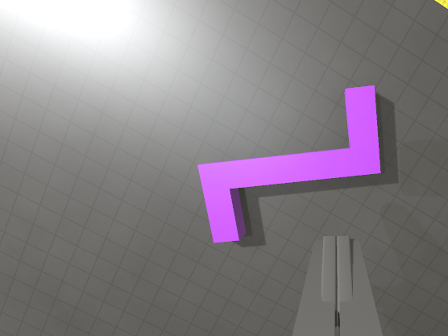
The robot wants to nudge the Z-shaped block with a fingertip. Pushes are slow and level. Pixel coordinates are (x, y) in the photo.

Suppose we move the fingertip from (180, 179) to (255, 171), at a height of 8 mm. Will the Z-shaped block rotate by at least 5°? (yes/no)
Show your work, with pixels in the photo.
In the photo, it goes mostly right.
The center of mass is at (290, 167).
The push's line passes through the center of mass.
Pushing right, through the center of mass, slides it with almost no turn.
Answer: no
